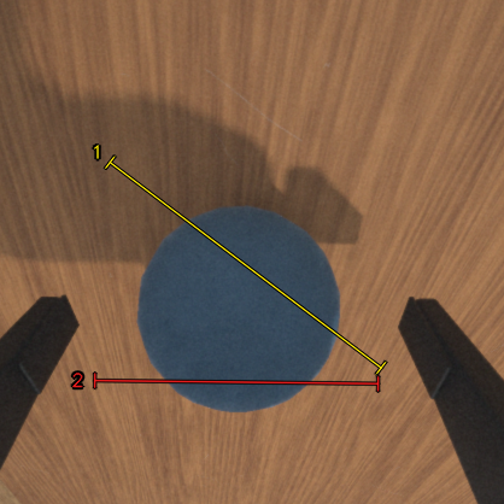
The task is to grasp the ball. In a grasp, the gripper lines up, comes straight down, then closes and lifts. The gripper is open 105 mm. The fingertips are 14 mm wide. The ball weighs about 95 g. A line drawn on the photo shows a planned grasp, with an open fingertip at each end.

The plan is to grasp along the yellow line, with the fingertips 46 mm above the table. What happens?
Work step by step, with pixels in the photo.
Open fingertips: [109, 162] and [381, 367]
Way in: clear.
The fingers overlap it by 18 mm from their tips.
They meet a corner or a slope.
That's too steep for friction to hold.
Answer: It slips out of the fingers as they lift.
